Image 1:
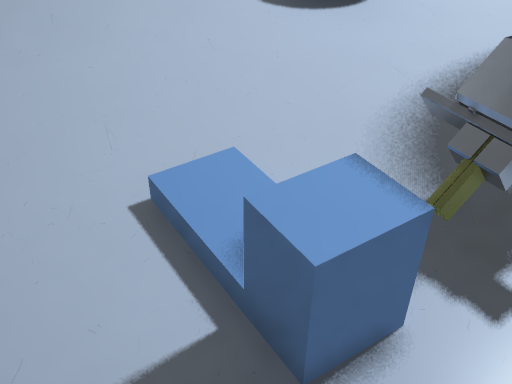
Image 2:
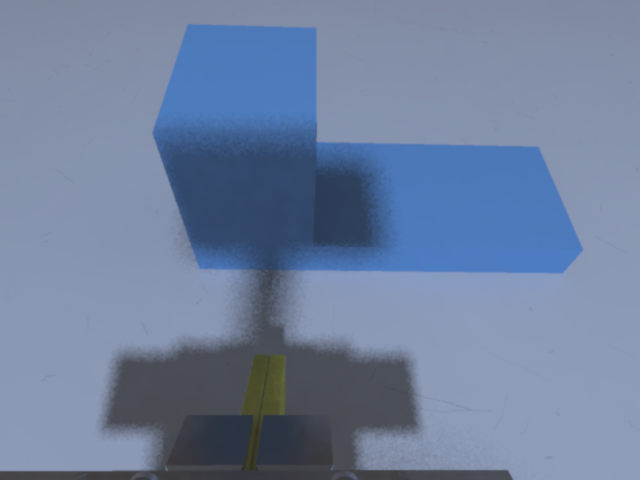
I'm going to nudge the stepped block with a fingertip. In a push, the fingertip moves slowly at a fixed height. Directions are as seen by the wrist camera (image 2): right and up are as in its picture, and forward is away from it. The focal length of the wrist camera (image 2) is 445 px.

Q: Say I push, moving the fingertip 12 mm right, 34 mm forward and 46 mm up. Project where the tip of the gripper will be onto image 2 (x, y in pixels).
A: (313, 220)

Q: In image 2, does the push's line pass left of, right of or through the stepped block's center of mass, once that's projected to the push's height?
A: Through it

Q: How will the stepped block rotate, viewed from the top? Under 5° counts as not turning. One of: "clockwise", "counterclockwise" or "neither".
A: neither

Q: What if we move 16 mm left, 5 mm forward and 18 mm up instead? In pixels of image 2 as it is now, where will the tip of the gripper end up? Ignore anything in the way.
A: (217, 312)

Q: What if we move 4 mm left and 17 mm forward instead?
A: (263, 361)
